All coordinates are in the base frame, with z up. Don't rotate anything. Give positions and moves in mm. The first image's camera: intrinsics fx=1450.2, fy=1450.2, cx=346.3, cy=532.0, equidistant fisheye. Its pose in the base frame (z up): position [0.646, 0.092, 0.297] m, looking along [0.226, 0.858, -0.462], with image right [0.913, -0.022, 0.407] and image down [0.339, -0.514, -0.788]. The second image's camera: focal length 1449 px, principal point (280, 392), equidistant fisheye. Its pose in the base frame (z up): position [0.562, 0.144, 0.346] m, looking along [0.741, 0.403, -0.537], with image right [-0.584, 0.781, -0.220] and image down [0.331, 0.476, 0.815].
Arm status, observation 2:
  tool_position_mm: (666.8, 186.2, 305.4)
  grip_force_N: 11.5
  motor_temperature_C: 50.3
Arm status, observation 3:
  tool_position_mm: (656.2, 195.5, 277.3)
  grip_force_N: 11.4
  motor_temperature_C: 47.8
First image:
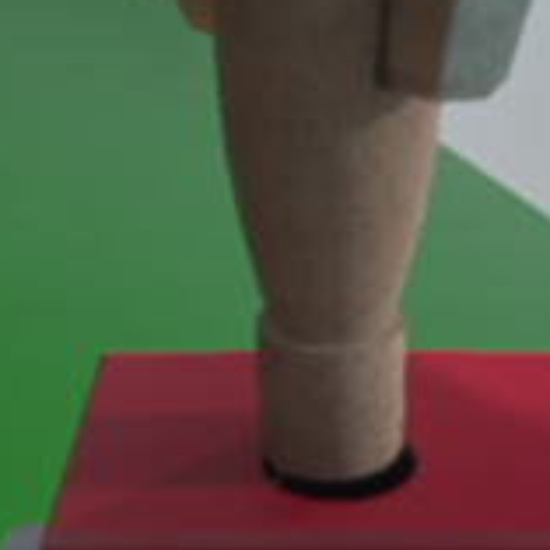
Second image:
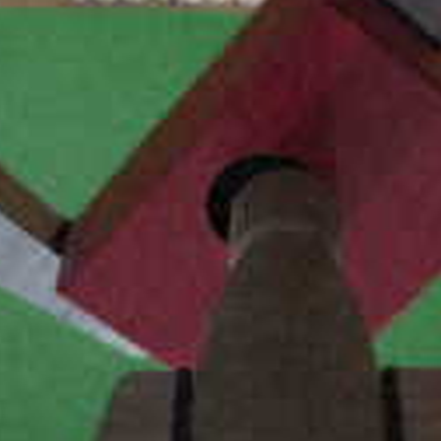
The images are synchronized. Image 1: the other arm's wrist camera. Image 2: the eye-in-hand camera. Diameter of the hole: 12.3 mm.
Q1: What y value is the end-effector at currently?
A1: 195.5 mm
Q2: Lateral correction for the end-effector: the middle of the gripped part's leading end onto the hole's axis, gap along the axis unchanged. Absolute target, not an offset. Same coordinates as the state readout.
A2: (656.9, 193.3, 277.5)
